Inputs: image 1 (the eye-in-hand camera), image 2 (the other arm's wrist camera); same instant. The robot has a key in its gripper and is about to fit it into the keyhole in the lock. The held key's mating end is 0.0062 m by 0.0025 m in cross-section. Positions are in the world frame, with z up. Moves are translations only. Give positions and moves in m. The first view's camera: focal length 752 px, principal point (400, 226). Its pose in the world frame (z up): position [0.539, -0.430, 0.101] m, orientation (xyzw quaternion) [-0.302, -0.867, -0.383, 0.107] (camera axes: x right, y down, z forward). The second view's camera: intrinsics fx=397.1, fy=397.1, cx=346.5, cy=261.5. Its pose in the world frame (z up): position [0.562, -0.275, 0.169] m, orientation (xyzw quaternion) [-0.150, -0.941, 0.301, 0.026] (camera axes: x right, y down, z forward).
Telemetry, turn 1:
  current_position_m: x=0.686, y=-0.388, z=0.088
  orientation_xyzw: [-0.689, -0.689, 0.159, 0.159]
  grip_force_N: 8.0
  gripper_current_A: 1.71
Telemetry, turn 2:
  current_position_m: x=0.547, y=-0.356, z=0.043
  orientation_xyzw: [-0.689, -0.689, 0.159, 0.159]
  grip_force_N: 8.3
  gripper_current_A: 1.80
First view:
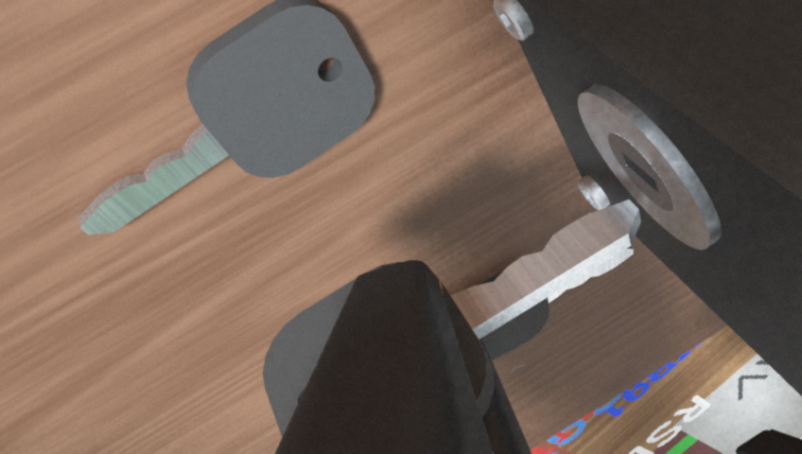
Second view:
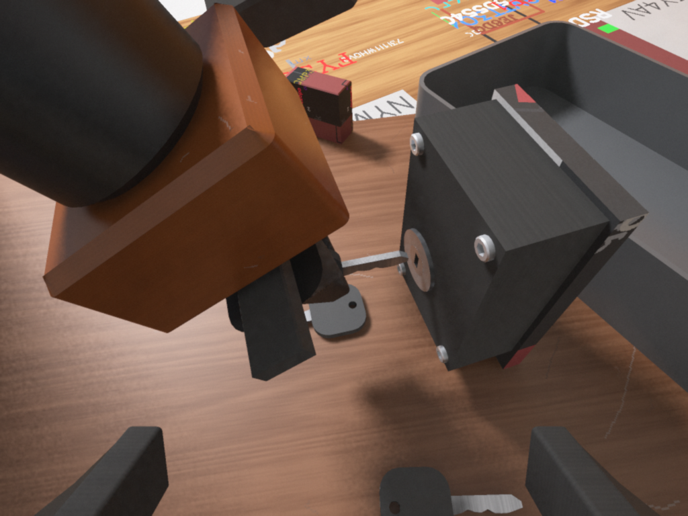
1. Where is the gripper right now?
x=0.547, y=-0.356, z=0.043
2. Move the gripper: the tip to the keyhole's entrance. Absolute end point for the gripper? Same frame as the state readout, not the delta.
x=0.543, y=-0.356, z=0.039
